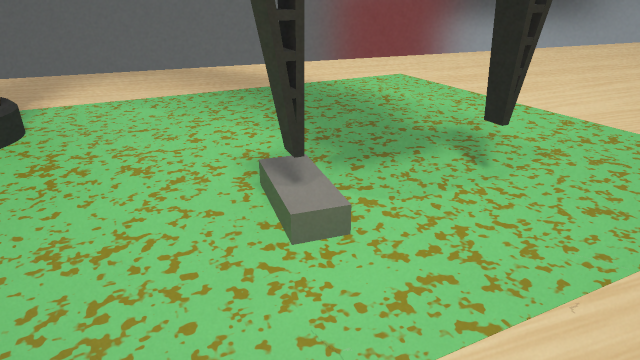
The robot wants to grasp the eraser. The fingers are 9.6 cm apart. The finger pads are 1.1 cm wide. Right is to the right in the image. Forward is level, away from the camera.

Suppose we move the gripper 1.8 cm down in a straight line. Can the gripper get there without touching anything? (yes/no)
no
